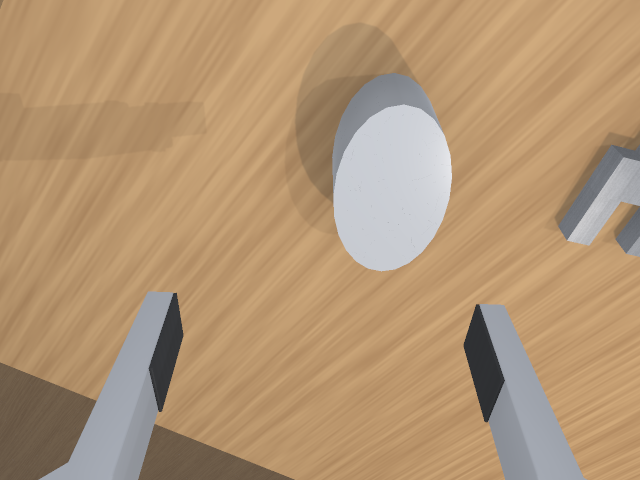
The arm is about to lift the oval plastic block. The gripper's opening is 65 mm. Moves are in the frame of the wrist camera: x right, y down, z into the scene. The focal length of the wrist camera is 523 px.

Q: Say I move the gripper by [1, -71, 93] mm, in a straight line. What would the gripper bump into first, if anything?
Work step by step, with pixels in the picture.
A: Path of the gripper's tip: [325, 319] to [324, 109]
Height above the table: 132 mm to 15 mm
After 100 mm, a finger hits the oval plastic block at [409, 147].
Answer: The oval plastic block

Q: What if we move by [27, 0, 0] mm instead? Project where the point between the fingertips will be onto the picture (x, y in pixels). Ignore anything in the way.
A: [445, 319]

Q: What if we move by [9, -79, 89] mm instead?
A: [346, 84]

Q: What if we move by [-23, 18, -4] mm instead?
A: [221, 404]
